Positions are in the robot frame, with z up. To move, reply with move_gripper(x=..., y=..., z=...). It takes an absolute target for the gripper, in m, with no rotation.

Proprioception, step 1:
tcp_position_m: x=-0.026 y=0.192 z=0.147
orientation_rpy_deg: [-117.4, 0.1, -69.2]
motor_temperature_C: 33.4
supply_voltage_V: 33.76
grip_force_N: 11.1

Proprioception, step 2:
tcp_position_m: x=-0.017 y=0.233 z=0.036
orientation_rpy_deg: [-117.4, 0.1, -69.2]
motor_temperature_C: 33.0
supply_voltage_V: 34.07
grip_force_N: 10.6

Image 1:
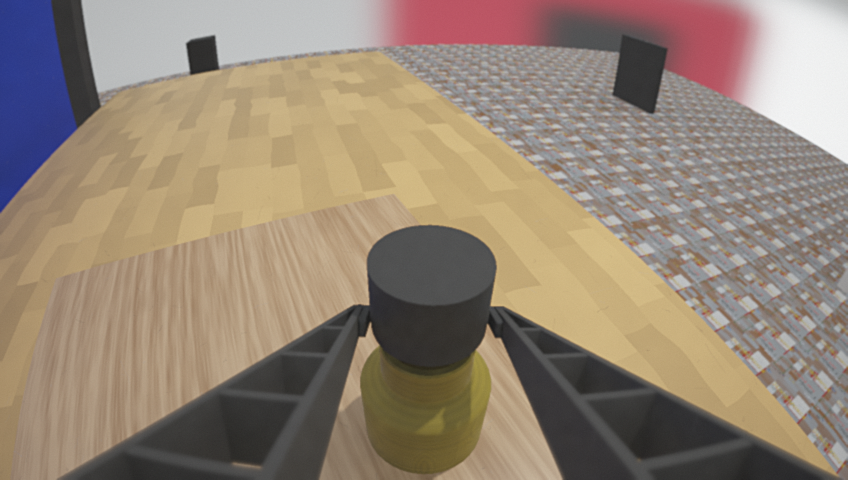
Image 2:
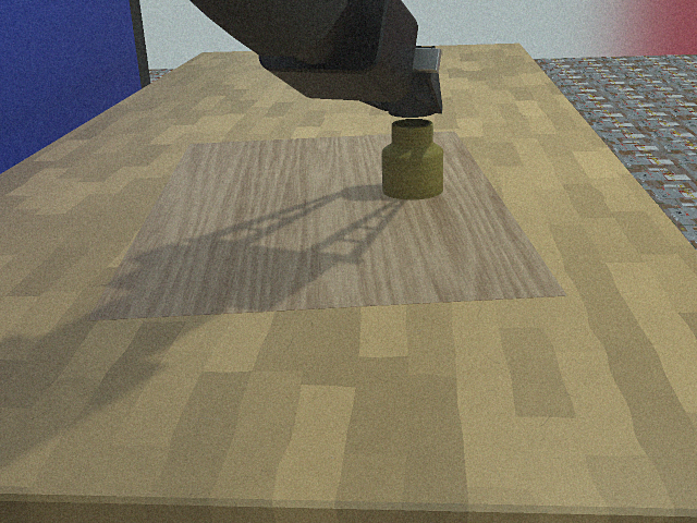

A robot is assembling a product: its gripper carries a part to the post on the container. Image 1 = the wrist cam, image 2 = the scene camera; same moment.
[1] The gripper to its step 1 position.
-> move_gripper(x=-0.026, y=0.192, z=0.147)
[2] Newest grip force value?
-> 10.6 N
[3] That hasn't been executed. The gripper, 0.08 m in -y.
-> move_gripper(x=-0.017, y=0.153, z=0.036)
